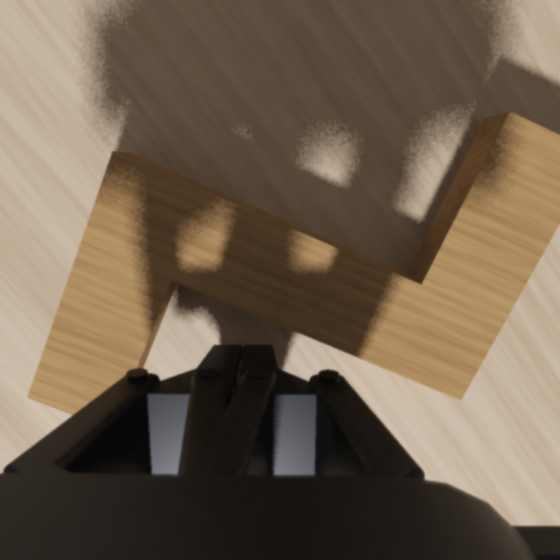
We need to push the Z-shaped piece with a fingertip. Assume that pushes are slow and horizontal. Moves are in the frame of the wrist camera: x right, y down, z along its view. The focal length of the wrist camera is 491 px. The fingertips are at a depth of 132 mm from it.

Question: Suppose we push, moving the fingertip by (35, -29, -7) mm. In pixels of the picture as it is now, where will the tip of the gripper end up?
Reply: (378, 274)

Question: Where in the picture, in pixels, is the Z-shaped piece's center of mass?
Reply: (295, 276)

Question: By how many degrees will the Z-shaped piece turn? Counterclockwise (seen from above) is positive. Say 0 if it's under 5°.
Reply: 21
